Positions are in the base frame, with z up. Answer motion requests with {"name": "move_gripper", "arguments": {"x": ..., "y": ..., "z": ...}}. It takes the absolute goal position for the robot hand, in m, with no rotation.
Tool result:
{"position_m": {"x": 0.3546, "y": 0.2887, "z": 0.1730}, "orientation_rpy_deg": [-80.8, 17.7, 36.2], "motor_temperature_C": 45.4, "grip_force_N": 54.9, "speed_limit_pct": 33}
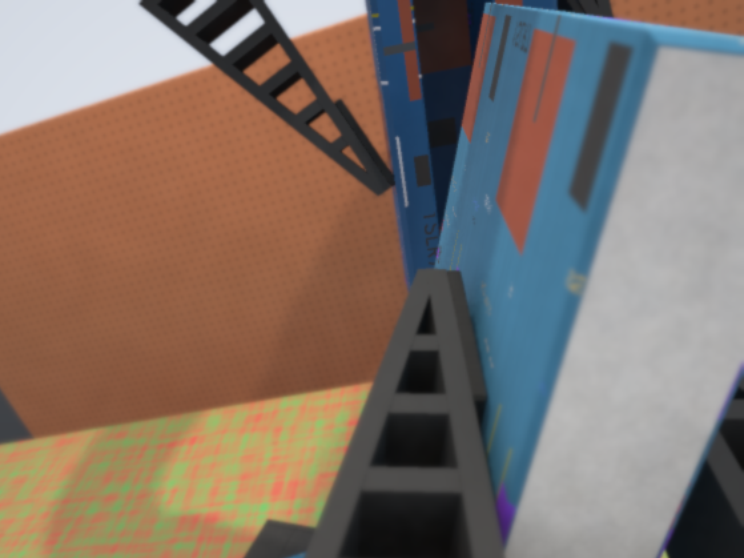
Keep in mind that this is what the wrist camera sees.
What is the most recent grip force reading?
54.9 N
